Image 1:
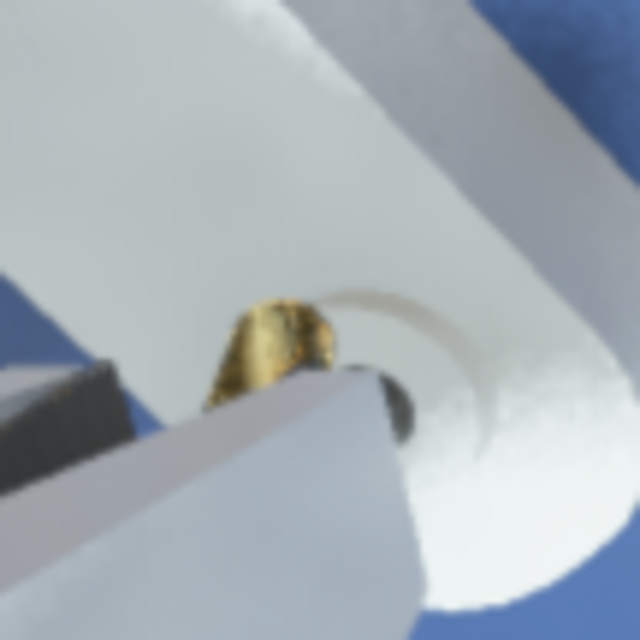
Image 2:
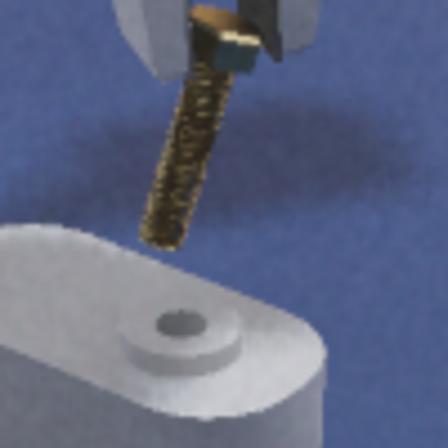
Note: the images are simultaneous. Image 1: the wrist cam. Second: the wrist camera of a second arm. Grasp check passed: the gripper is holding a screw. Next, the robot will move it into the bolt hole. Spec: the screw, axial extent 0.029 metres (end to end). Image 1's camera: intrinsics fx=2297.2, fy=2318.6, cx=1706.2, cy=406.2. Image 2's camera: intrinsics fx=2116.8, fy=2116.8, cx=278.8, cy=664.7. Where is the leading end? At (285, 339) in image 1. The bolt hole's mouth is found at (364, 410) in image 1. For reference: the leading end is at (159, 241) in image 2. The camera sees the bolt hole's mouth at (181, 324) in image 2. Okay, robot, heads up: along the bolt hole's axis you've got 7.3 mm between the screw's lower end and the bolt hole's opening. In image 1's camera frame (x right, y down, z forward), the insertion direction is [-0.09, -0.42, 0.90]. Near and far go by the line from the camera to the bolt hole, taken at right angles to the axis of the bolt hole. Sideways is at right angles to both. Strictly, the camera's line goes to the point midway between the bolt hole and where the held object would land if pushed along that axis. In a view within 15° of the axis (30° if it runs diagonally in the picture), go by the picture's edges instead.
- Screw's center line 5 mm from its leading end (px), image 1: (275, 368)
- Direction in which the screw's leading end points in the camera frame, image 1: [-0.39, -0.39, 0.83]
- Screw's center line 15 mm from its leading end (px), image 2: (193, 131)
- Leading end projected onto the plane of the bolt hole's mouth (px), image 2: (160, 291)
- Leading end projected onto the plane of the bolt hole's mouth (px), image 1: (335, 297)
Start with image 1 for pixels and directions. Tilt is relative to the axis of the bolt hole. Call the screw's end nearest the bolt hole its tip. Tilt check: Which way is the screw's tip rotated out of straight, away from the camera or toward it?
The tip is rotated 14° away from the camera.
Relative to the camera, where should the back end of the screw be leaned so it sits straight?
Away from the camera
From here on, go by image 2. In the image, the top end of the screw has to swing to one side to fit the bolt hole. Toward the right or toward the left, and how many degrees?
Toward the left, 17°
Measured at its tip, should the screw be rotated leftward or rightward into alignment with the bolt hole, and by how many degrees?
Rightward, 17°
